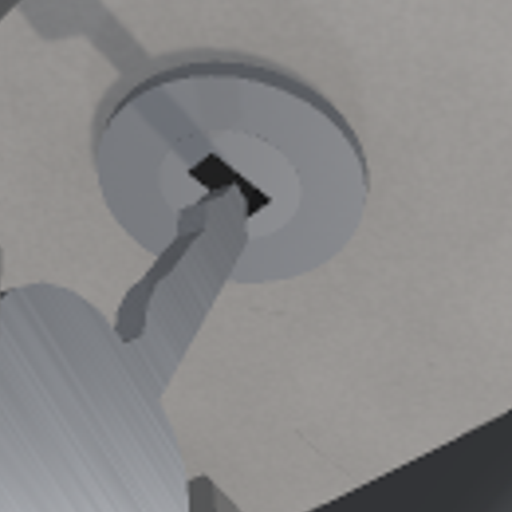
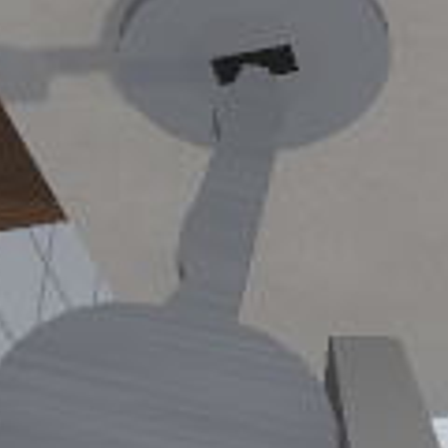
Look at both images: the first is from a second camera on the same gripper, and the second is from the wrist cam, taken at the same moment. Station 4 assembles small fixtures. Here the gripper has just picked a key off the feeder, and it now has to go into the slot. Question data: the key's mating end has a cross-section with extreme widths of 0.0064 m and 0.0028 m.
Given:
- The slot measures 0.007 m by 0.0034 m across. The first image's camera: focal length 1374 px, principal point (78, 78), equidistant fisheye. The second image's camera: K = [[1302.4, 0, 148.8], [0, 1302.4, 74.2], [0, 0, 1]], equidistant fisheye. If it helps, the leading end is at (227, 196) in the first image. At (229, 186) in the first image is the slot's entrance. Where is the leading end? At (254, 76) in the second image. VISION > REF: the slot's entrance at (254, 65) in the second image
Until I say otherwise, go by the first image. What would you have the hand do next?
Swing the key's tail end 10° right and 7° farther from the camera, pivoting on its leading end. Roll it 17° counterclockwise, as seen from its tail end. Then guide it straight in.
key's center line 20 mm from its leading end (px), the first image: (142, 336)
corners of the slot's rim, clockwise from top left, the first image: (186, 172), (212, 151), (272, 200), (246, 219)
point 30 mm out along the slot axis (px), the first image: (158, 463)
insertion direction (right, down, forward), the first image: [0.24, -0.59, 0.77]
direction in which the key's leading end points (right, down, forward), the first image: [0.39, -0.45, 0.80]
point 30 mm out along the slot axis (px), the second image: (260, 369)
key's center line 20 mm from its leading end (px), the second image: (203, 272)
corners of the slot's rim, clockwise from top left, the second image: (209, 58), (290, 43), (299, 71), (220, 85)
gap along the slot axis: 1.4 mm
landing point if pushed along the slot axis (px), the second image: (254, 64)
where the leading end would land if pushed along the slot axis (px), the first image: (230, 185)
